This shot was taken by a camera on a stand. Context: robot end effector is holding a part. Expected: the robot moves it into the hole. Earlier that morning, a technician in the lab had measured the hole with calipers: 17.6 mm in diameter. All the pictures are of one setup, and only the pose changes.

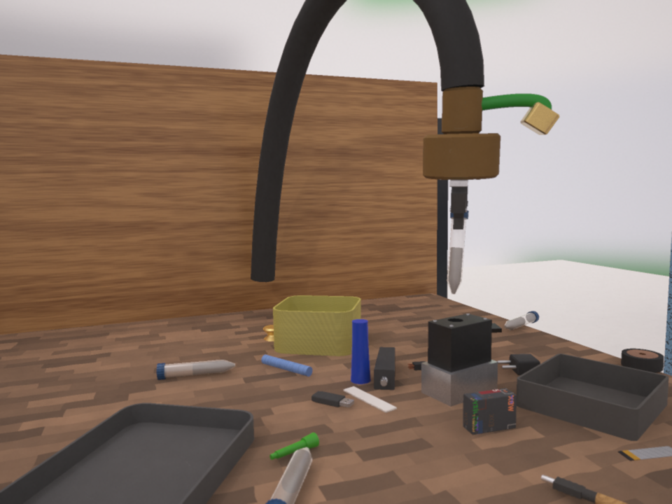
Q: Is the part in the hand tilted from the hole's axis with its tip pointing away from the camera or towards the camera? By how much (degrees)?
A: towards, 11.8°
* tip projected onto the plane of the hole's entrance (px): (453, 320)
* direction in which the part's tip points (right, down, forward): [-0.09, 0.99, -0.07]
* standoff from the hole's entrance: 29.8 mm

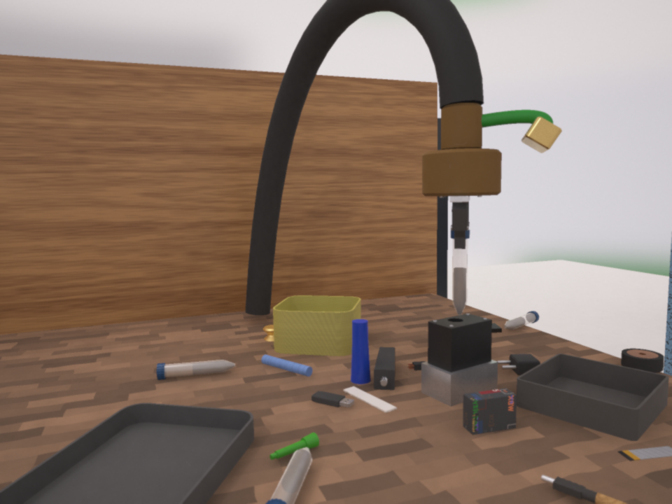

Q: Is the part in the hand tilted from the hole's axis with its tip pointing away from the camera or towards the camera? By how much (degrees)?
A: away, 2.2°
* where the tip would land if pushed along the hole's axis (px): (459, 321)
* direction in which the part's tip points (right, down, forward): [0.03, 0.99, 0.15]
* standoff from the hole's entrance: 7.4 mm

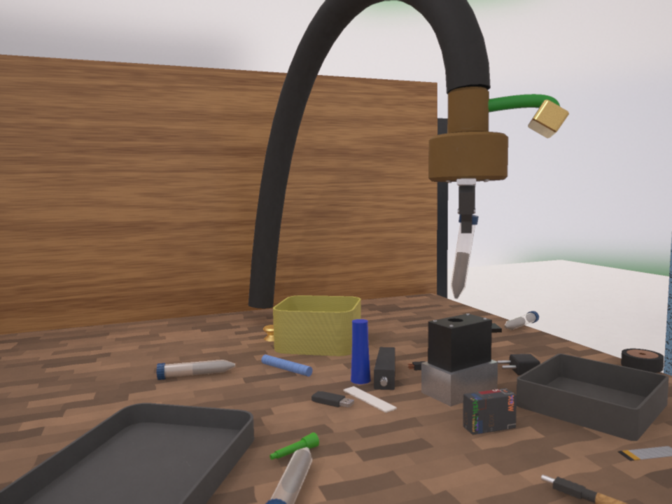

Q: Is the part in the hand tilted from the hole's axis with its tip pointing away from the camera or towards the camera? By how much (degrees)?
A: away, 4.2°
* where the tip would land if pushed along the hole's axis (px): (455, 319)
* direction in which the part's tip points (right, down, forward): [-0.10, 0.97, 0.22]
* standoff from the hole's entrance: 24.6 mm

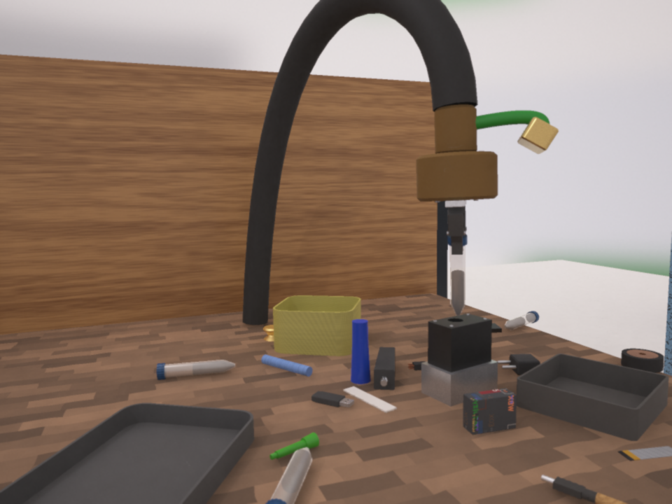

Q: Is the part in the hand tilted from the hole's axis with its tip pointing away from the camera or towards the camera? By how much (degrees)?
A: away, 15.3°
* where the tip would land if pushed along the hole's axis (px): (458, 320)
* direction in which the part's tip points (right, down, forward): [0.10, 0.93, 0.36]
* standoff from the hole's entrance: 5.9 mm

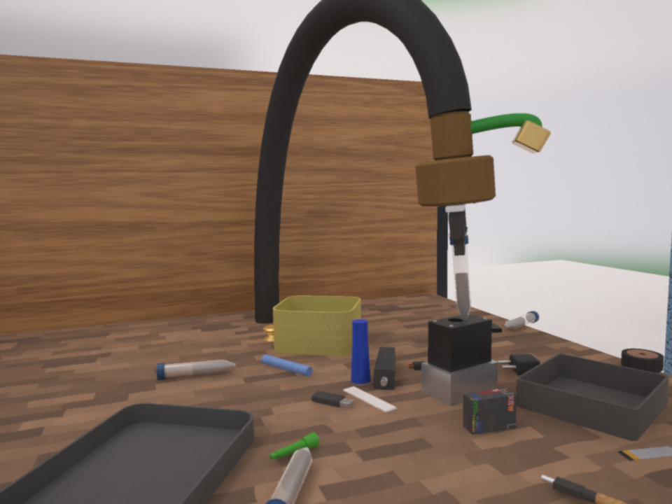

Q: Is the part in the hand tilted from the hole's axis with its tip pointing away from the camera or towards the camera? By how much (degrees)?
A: away, 2.4°
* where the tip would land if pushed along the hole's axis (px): (464, 319)
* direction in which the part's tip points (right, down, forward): [0.11, 0.98, 0.14]
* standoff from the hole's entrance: 0.3 mm

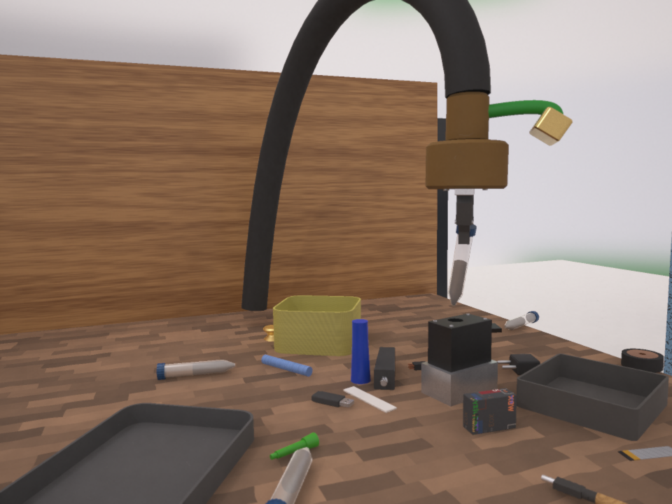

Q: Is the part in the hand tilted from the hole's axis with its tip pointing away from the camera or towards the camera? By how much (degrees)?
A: away, 15.9°
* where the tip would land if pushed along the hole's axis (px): (453, 320)
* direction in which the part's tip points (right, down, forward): [-0.05, 0.91, 0.40]
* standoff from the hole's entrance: 18.2 mm

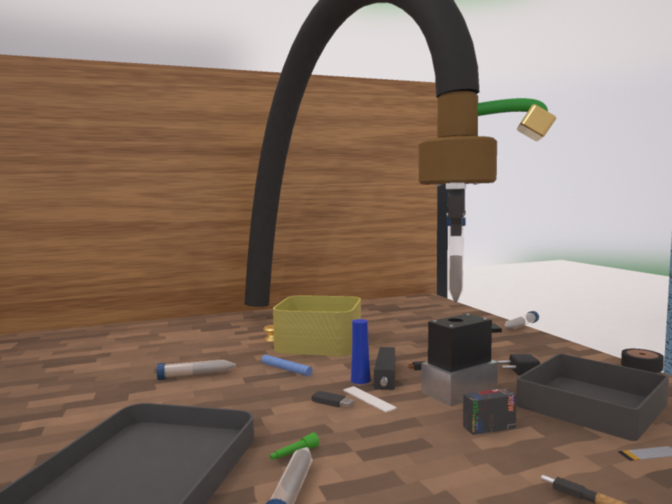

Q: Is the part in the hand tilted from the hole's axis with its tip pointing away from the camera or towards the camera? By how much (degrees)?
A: 0.0°
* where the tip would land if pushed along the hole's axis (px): (455, 320)
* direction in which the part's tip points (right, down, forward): [0.02, 0.99, 0.12]
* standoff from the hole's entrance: 20.6 mm

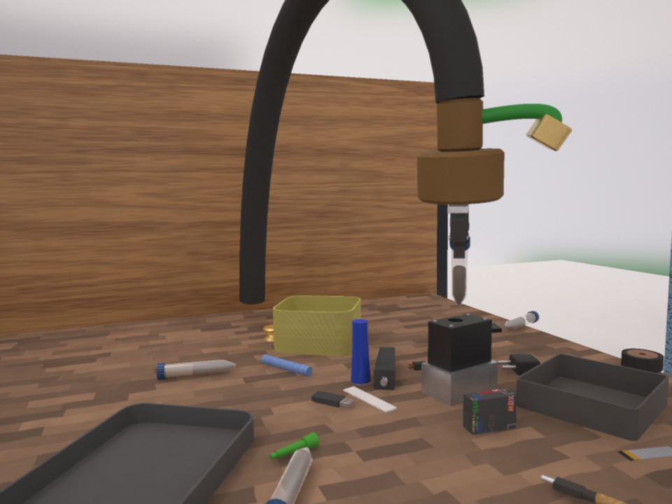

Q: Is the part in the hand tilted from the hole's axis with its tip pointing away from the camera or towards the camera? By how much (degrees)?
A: away, 34.6°
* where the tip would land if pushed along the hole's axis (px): (458, 320)
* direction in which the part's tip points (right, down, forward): [0.15, 0.75, 0.64]
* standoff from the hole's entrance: 19.2 mm
